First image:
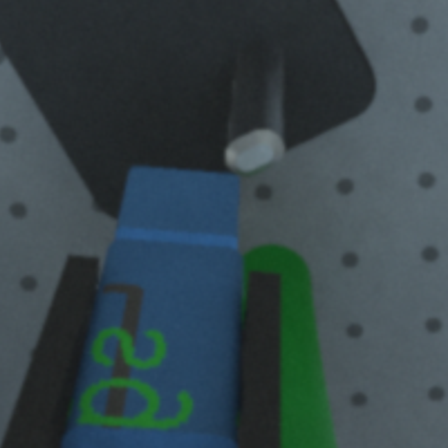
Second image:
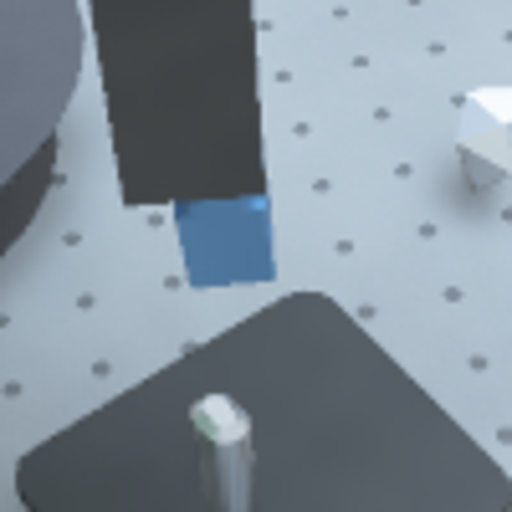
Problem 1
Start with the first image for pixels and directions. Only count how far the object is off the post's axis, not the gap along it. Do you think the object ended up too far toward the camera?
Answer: Yes
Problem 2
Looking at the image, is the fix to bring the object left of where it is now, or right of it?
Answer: The fix is to bring it right.
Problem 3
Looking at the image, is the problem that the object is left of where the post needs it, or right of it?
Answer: It's left of it.
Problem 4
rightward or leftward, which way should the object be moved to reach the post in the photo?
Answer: rightward
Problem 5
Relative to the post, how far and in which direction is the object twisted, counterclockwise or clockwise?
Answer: It's twisted 33.4° clockwise.
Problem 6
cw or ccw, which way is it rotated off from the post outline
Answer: cw
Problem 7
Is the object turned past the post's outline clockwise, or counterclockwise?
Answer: clockwise
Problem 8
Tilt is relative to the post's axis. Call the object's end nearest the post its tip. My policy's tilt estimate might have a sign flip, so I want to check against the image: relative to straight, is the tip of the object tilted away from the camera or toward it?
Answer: The tip is tilted toward the camera.
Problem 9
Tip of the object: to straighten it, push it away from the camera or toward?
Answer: Away
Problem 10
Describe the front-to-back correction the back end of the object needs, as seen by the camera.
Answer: Leaning toward the camera
